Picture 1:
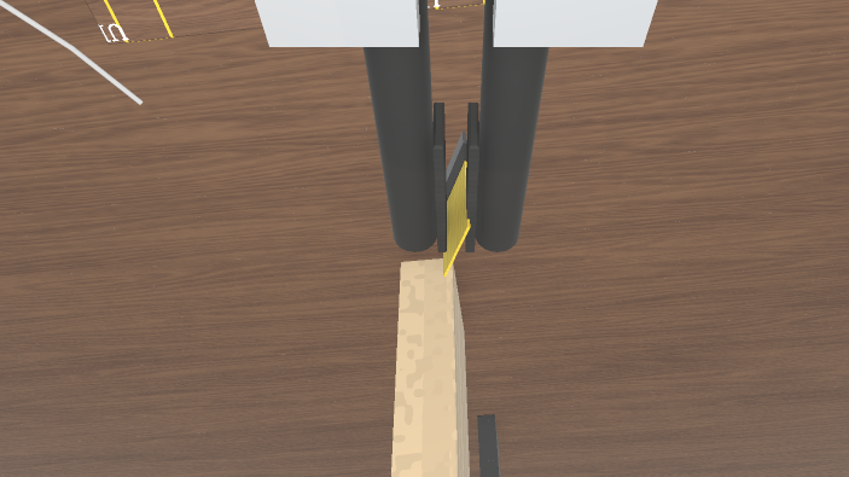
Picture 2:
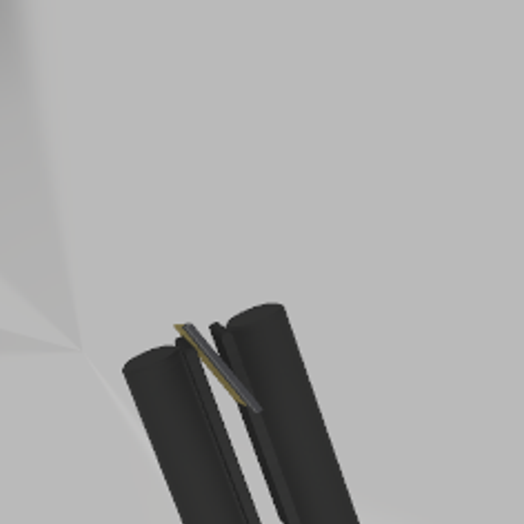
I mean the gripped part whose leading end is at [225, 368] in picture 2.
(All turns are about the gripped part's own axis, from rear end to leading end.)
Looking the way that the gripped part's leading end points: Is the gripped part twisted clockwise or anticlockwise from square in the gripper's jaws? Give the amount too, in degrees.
Clockwise, 18°
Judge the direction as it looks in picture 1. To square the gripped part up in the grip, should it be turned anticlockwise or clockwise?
Anticlockwise
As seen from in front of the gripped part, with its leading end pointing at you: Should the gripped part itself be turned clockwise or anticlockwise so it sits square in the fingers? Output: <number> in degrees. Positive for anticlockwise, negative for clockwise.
-18
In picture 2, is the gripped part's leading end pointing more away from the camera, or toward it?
Toward
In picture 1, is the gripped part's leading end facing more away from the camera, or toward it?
Away
